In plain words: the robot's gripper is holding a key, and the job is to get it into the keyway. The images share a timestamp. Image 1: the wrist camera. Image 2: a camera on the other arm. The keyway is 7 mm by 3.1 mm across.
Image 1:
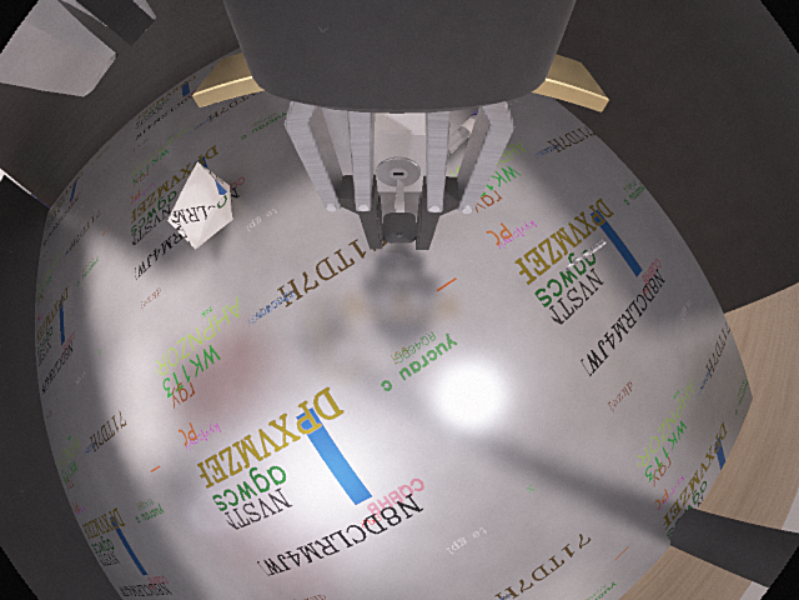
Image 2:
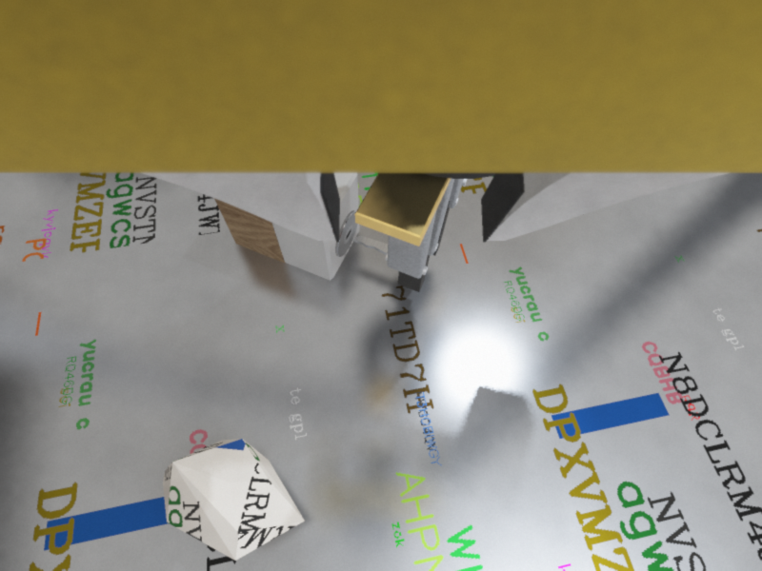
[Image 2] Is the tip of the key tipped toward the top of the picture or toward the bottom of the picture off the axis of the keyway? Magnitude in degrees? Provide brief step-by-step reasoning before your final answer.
Tip at (354, 239)
20 mm back along its center line: (384, 248)
If it were straight, that would be at (383, 250)
The difference has a component of 1.7 px toward the top of the picture
At about 1.61 px/mm, that's 1.7 / 1.61 = 1.1 mm
Its rear end leans asin(1.1 / 20) = 3° that way, so its tip points toward the bottom of the picture
So: down, 3°

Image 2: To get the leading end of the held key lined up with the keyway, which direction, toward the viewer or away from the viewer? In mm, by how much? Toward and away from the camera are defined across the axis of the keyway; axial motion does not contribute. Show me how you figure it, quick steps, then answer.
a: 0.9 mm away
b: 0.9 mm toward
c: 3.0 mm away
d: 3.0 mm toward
Image 2: tip at (354, 239), keyway at (348, 234)
Image 1: tip at (398, 181), keyway at (398, 173)
Let g be the gap along the axis, d the offset away from image 2's camera, and s the offset downward in image 2
s ≈ 1.5 mm
In image 2 it looks 4.7 mm out along the axis: 0.96 g + 0.27 d = 4.7
In image 1 it looks 0.3 mm across the axis (right is positive): 0.53 d - 0.85 s = 0.3
Solving: g = 4.1 mm, d = 3.0 mm
So: d
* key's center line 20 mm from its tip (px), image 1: (399, 204)
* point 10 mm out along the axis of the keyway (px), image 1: (398, 185)
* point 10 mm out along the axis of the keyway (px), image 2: (363, 240)
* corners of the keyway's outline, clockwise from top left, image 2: (350, 228), (350, 231), (346, 240), (345, 237)
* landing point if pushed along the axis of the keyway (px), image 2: (348, 237)
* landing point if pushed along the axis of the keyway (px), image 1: (398, 177)

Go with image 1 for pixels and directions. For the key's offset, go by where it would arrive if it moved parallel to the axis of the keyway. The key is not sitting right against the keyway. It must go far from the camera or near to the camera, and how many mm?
Near to the camera, by 3.3 mm.

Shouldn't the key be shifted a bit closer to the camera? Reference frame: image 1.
Yes

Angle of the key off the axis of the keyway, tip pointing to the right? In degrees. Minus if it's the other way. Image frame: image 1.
-2

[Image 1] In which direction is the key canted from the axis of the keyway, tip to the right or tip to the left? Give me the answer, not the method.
left
